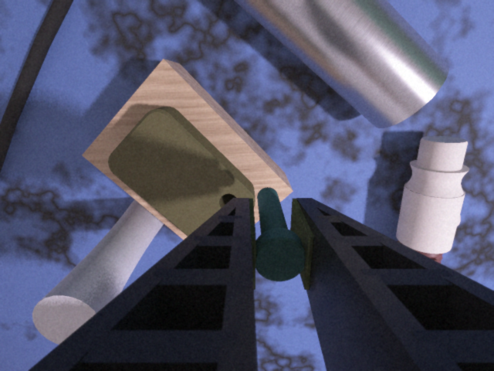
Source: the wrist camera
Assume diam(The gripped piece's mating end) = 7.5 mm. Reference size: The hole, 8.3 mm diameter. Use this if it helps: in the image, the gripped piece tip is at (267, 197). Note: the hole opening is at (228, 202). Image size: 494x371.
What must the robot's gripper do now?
Shift the gripped piece 15 mm to the left and 10 mm away from the viewer. Then slide it straight in.
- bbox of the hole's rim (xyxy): [219, 193, 238, 211]
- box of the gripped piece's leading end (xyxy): [257, 187, 278, 206]
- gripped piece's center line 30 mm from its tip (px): (276, 242)
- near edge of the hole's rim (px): (228, 193)
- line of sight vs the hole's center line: 24°
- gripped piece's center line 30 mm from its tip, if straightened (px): (276, 242)
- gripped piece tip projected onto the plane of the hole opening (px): (264, 179)
